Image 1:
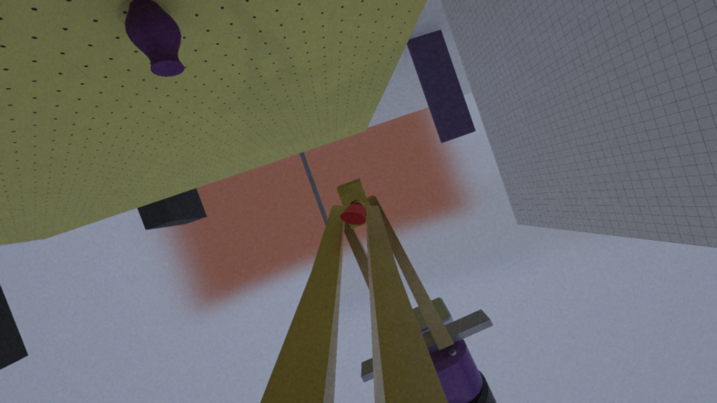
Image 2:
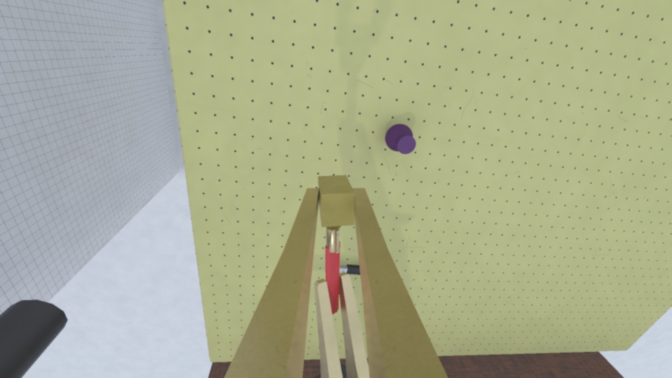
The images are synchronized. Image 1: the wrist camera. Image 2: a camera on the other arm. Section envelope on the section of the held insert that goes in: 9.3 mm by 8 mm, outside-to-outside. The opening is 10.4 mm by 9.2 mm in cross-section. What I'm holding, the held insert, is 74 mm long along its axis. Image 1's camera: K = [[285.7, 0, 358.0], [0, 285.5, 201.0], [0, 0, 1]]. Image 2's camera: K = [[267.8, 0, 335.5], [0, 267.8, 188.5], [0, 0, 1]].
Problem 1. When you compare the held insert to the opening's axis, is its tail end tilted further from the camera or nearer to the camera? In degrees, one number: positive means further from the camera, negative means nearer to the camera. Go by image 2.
7

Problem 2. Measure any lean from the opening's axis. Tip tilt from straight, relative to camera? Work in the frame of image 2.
7° toward the camera.

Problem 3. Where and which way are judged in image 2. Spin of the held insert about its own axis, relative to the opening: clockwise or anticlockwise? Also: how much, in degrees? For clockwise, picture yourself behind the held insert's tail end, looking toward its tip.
30° clockwise
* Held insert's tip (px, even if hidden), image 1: (357, 206)
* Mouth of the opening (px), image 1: (356, 206)
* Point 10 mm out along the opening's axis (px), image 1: (356, 209)
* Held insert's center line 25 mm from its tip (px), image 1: (356, 209)
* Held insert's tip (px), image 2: (332, 226)
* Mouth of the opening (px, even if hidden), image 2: (335, 214)
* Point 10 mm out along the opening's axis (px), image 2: (335, 230)
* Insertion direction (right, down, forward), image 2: [-0.01, -0.94, -0.35]
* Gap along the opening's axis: 8 mm
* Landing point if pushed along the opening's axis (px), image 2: (332, 214)
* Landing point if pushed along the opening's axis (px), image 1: (357, 204)

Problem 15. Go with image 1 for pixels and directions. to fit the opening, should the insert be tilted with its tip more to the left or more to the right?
left

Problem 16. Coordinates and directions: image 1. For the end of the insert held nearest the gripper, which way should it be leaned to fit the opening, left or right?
right
